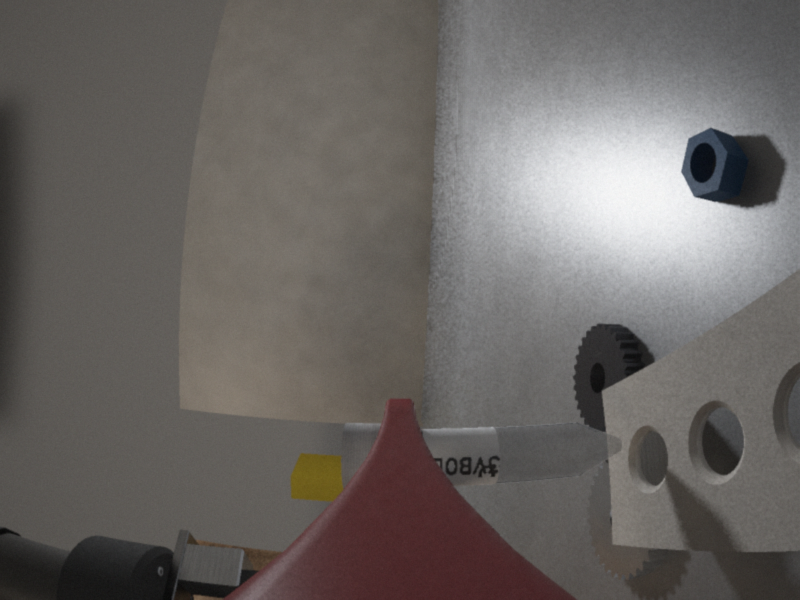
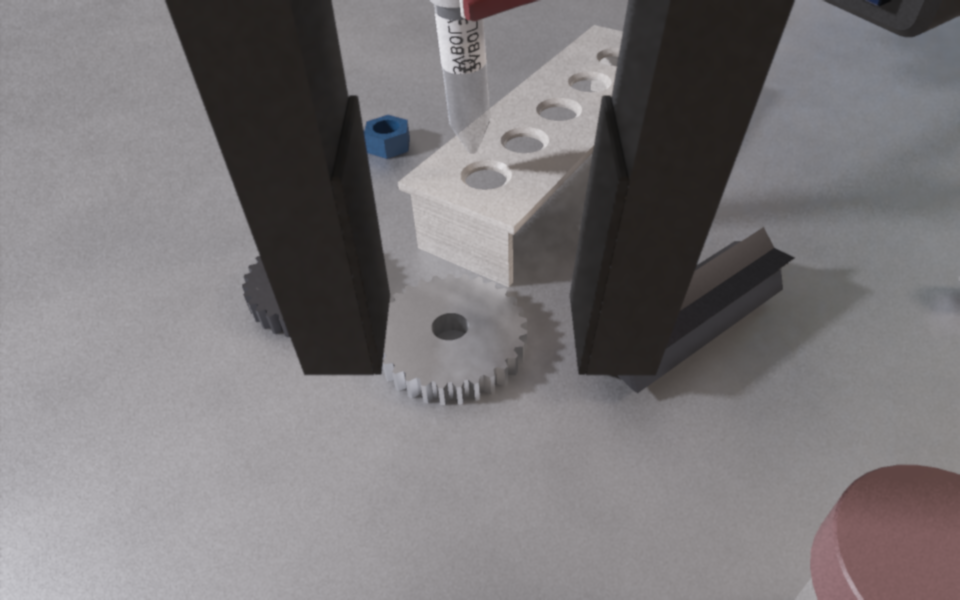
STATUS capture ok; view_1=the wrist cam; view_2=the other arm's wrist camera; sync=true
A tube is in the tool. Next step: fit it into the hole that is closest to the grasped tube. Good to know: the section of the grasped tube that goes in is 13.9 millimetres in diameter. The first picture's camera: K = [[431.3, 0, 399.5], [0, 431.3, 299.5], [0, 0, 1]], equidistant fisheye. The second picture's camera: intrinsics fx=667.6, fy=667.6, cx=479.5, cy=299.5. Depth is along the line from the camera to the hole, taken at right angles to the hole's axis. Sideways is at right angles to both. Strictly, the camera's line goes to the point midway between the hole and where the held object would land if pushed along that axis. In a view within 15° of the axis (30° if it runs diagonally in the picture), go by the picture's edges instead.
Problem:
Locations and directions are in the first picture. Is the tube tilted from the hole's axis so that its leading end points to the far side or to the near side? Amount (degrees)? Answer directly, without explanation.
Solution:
Near side, 5°

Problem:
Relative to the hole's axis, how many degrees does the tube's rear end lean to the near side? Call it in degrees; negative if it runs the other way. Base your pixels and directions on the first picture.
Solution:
-5

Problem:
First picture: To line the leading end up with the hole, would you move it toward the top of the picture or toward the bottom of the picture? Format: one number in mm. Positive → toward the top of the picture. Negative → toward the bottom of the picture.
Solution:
-5

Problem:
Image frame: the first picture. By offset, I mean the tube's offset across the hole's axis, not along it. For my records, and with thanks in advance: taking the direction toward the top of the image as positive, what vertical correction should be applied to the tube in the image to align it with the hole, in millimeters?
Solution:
-5 mm

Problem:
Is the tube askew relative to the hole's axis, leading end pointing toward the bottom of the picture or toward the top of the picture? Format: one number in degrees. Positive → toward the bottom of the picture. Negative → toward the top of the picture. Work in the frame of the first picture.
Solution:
-1
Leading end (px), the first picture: [619, 444]
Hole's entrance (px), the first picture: [646, 459]
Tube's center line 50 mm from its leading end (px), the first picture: [427, 457]
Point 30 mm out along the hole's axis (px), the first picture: [547, 469]
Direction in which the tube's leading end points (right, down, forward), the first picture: [1.00, 0.00, 0.00]
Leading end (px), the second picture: [472, 150]
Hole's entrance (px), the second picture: [485, 174]
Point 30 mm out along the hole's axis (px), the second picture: [482, 97]
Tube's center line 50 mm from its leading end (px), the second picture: [459, 12]
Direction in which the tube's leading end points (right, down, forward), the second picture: [0.07, 0.64, 0.76]
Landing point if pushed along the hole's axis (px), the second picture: [473, 171]
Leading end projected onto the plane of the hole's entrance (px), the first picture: [644, 441]

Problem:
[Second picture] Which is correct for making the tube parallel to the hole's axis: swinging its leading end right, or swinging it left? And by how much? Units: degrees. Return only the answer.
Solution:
Left, 2°

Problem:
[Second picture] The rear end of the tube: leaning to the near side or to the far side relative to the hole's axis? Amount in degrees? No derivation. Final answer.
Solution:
Near side, 4°

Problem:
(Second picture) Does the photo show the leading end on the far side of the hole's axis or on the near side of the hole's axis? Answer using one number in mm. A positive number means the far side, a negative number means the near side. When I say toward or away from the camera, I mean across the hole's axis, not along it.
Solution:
2
